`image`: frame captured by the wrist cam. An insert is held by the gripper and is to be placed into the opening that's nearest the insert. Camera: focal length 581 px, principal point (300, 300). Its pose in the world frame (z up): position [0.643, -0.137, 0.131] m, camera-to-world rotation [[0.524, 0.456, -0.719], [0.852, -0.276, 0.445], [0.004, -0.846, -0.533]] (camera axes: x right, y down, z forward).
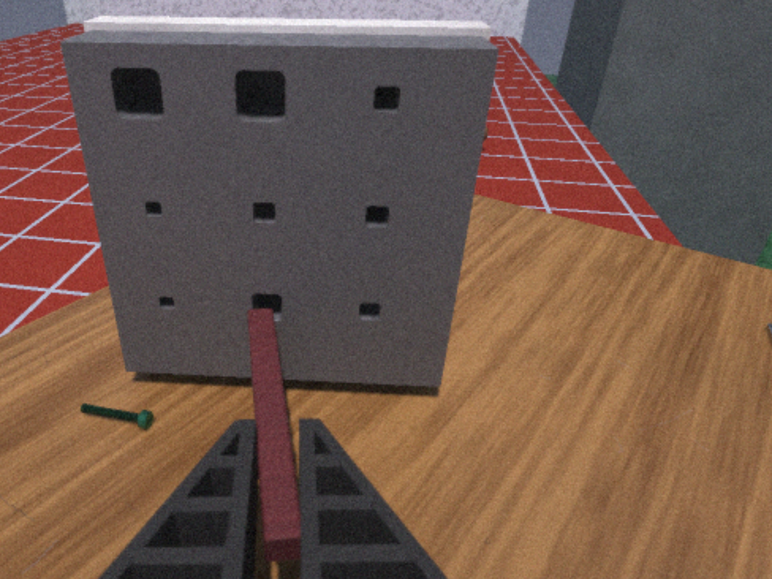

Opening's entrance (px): (267, 307)
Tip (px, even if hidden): (260, 318)
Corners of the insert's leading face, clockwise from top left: (248, 310), (271, 308), (272, 327), (249, 328)
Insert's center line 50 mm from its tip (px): (272, 438)
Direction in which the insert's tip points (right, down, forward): [-0.12, -0.54, 0.83]

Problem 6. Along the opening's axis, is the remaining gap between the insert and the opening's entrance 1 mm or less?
Yes
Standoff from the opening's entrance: 0.8 mm
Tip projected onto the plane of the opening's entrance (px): (260, 317)

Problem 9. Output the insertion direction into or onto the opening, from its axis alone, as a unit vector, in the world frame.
[-0.81, 0.58, 0.00]

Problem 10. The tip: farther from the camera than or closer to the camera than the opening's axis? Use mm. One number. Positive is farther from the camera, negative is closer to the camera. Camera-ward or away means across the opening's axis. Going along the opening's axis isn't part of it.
4.0

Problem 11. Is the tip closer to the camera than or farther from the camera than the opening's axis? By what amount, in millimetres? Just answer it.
Farther, 4.0 mm

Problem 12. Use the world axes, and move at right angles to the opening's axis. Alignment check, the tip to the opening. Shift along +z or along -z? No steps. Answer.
+z

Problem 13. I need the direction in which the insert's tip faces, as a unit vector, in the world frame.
[-0.91, 0.42, 0.01]
